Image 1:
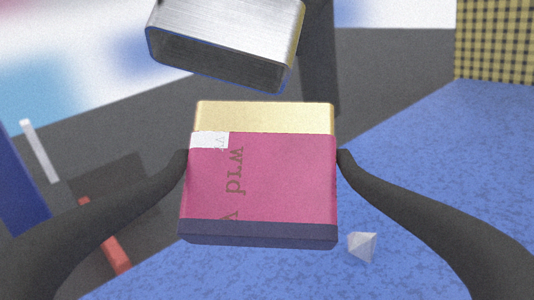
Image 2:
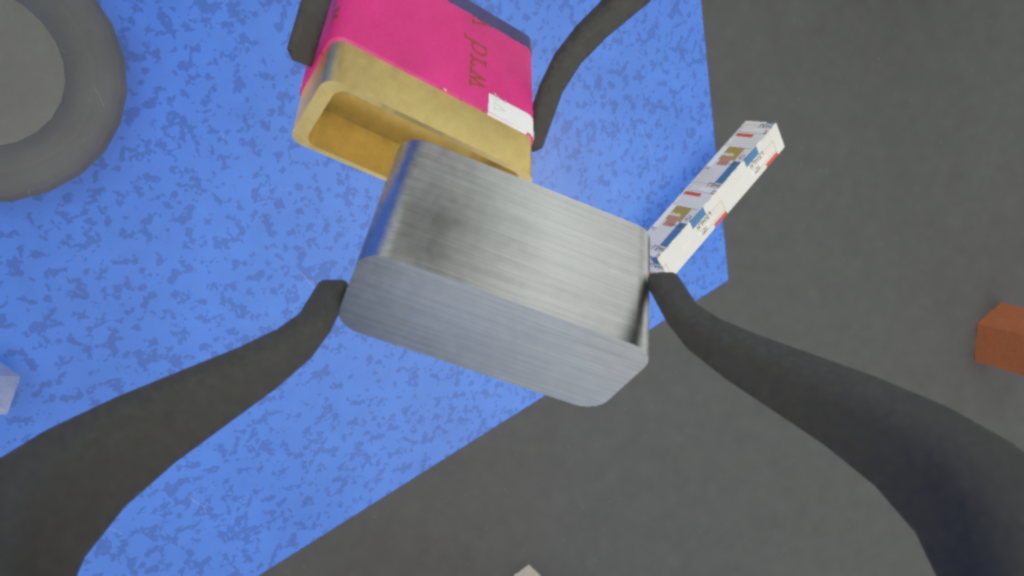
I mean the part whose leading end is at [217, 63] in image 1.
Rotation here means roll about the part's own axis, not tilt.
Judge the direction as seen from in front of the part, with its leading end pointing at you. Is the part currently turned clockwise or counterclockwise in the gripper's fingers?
counterclockwise

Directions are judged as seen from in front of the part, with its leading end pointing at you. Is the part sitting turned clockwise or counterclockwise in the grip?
counterclockwise

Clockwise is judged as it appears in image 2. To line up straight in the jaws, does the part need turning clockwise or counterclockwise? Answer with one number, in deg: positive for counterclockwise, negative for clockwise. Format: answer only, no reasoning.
22

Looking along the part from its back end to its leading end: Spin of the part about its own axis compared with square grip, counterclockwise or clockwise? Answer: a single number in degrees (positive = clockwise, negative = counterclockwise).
22
